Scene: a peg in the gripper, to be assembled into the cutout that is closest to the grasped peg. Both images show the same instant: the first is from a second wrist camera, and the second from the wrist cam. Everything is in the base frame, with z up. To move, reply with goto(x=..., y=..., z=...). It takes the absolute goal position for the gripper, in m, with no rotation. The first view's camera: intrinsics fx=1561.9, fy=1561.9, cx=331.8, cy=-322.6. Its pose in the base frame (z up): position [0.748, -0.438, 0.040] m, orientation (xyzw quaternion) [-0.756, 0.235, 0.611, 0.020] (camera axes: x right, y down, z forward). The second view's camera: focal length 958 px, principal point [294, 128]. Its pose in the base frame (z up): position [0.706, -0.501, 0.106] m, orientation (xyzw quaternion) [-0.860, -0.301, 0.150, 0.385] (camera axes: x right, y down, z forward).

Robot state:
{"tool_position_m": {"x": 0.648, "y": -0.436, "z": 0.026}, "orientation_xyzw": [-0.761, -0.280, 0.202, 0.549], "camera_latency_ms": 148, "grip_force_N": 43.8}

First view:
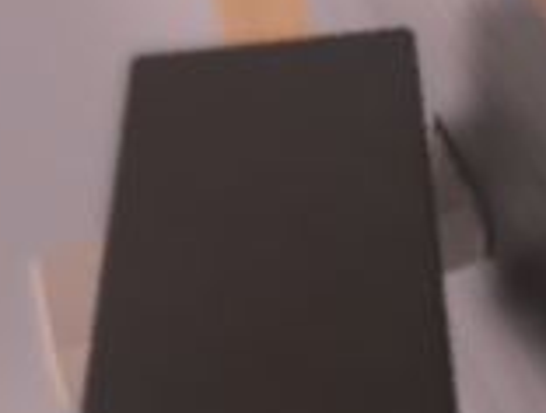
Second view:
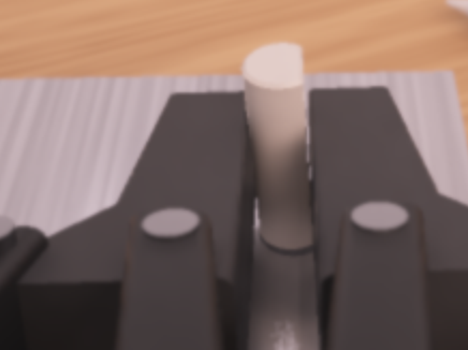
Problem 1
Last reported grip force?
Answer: 43.8 N
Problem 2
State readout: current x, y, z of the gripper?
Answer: {"x": 0.648, "y": -0.436, "z": 0.026}
